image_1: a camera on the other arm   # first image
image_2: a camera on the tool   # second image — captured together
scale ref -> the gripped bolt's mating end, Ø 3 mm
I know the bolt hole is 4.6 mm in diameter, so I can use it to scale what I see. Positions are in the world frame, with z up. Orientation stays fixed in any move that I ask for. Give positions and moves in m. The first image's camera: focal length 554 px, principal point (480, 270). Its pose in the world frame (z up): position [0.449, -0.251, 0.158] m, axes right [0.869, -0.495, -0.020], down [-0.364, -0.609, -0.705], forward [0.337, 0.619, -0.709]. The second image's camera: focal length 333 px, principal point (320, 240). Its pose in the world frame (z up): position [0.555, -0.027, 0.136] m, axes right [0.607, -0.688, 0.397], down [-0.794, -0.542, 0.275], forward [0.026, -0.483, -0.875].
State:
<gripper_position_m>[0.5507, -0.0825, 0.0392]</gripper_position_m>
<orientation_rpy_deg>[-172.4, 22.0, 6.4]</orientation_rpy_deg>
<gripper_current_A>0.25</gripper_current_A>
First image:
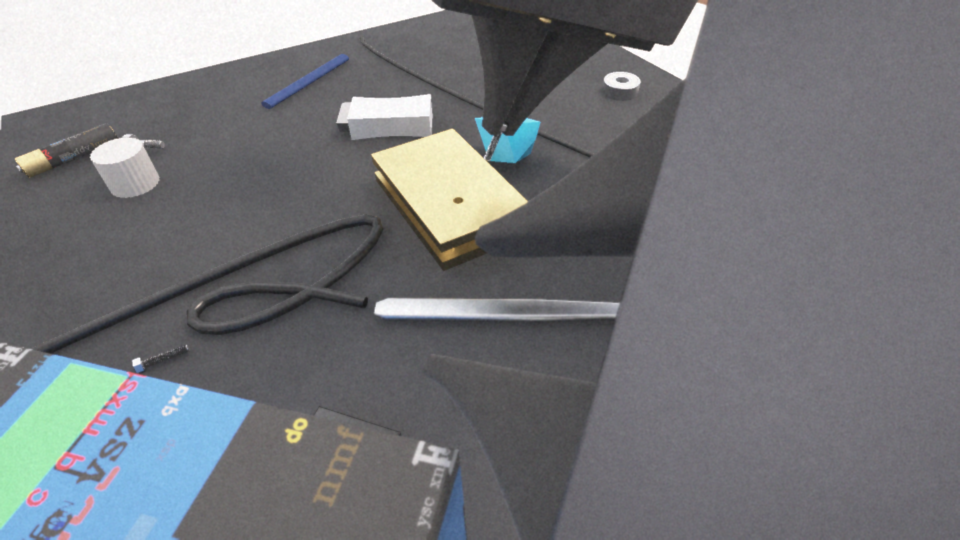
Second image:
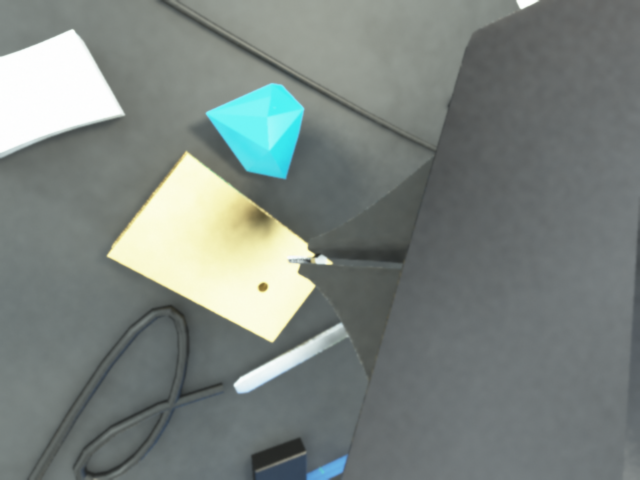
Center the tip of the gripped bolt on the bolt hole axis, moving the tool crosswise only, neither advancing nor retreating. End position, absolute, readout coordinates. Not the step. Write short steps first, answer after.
Now at [0.5507, -0.0825, 0.0392]
Move by [-0.0164, -0.0040, 0.0000]
x: 0.5507 - 0.0164 = 0.5343
y: -0.0825 - 0.0040 = -0.0865
z: 0.0392 + 0.0000 = 0.0392
Final answer: [0.5343, -0.0865, 0.0392]
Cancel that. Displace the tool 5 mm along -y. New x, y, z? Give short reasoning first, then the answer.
Now at [0.5507, -0.0825, 0.0392]
Move by [0.0000, -0.0050, 0.0000]
x: 0.5507 + 0.0000 = 0.5507
y: -0.0825 - 0.0050 = -0.0875
z: 0.0392 + 0.0000 = 0.0392
Final answer: [0.5507, -0.0875, 0.0392]
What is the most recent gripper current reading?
0.25 A
